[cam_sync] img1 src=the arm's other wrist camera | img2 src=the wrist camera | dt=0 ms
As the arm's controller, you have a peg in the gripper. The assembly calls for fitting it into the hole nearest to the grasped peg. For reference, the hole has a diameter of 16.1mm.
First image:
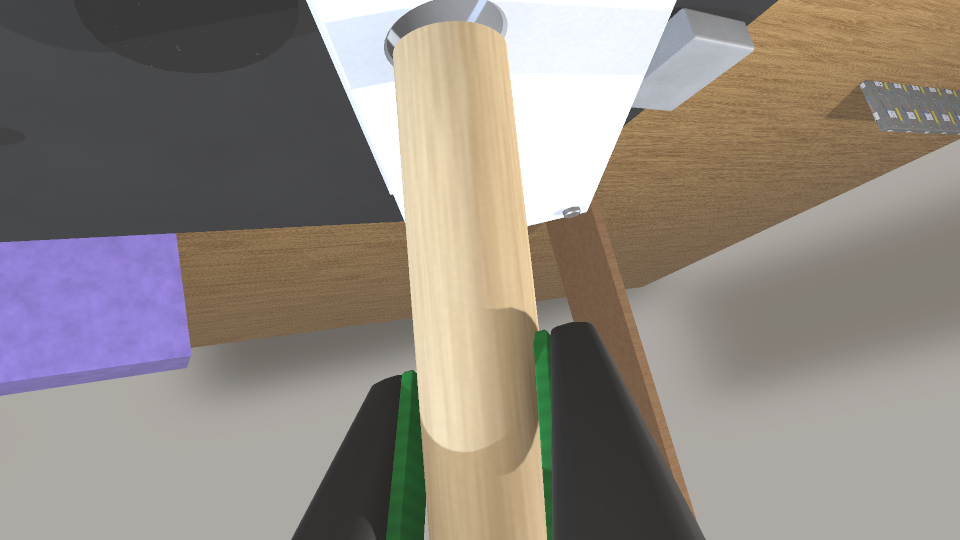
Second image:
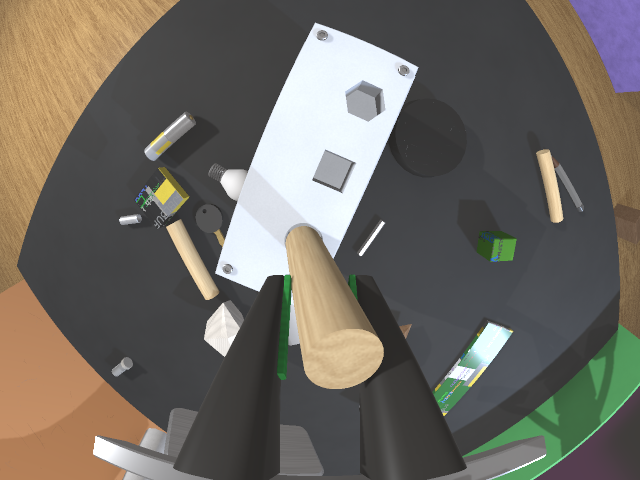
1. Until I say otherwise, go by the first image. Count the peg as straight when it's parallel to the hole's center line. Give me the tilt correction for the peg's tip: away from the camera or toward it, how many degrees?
Away from the camera, 3.0°
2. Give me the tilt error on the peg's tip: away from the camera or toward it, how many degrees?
Toward the camera, 3.0°
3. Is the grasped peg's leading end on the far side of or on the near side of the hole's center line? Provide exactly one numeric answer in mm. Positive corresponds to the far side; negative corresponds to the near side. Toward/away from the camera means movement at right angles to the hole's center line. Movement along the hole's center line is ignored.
0
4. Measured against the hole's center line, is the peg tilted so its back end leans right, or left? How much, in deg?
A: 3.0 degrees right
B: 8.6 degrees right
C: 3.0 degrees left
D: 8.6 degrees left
D
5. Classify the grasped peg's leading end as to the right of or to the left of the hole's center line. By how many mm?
0 mm
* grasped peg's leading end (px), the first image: (450, 54)
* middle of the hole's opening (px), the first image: (446, 39)
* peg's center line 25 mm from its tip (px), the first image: (467, 233)
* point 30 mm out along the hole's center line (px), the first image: (500, 246)
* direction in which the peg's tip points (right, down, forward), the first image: [-0.09, -0.98, 0.19]
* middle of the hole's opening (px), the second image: (303, 241)
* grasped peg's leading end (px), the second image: (303, 243)
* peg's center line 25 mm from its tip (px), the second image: (310, 264)
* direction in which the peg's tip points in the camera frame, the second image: [-0.16, -0.28, 0.95]
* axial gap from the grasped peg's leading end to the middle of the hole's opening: 2 mm
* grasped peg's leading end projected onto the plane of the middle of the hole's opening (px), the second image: (303, 241)
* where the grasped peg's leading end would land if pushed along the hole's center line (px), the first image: (446, 39)
